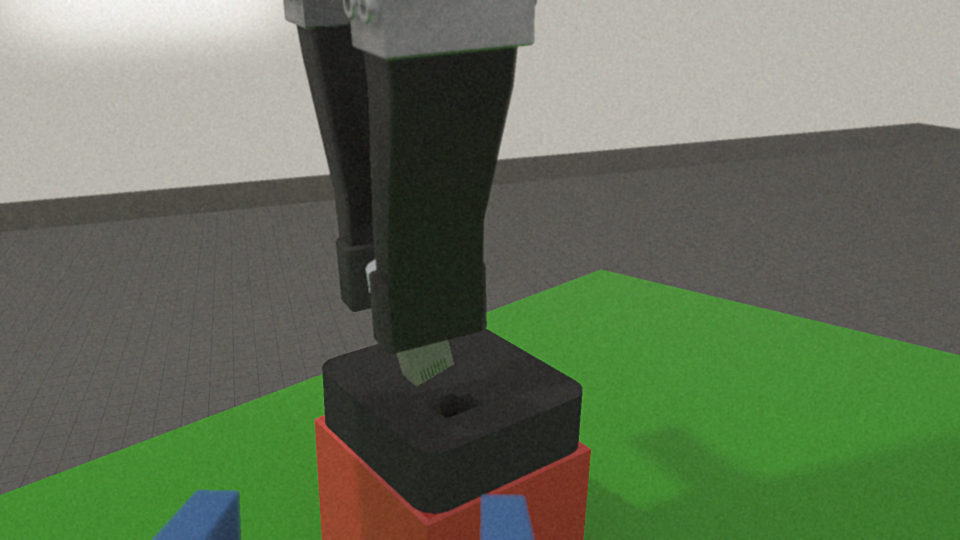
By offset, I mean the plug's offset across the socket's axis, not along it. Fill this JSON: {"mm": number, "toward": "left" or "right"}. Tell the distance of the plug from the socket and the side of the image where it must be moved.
{"mm": 7.4, "toward": "right"}

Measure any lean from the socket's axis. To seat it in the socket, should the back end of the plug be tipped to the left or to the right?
right

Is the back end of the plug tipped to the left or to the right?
left

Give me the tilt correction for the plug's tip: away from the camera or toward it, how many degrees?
Toward the camera, 10°

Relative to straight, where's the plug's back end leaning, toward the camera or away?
It's leaning toward the camera.

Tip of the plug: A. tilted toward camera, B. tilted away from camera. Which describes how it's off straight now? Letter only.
B

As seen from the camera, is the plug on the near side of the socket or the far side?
near

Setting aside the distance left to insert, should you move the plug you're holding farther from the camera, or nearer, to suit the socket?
Farther

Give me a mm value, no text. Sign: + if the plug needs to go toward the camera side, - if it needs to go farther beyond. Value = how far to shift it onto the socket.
-5.3
